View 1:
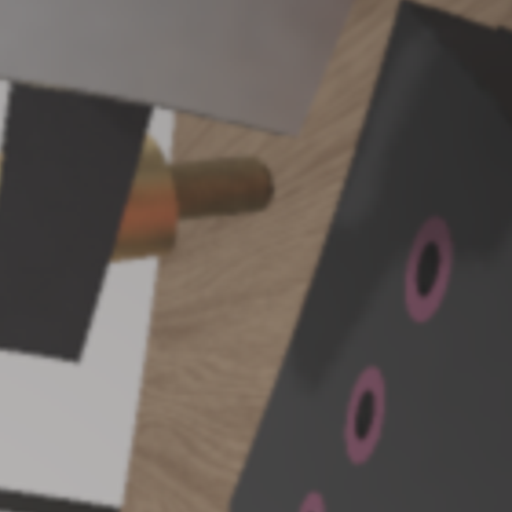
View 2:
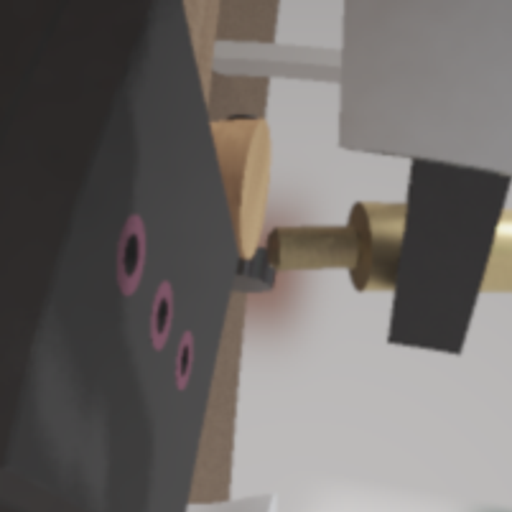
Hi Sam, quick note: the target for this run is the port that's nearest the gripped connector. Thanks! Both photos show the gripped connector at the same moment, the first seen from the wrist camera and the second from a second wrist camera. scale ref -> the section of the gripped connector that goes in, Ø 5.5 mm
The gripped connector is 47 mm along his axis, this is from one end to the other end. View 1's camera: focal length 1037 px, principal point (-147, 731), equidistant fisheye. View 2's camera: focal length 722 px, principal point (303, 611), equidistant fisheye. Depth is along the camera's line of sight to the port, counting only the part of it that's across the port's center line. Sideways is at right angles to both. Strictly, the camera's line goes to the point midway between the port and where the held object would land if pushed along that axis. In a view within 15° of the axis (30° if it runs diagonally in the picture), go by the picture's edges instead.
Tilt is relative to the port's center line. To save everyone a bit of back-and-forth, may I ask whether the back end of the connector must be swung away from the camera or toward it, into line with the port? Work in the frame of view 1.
Away

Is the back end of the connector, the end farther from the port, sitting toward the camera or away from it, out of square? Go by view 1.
Toward the camera

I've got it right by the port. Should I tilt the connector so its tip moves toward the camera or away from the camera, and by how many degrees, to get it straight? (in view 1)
Tip toward the camera, 11°

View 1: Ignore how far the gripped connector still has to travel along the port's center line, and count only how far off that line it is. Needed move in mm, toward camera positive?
-1.9 mm

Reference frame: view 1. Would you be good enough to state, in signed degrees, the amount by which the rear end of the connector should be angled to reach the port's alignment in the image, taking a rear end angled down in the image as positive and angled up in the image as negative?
-17°

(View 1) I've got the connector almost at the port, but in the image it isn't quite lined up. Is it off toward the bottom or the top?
top
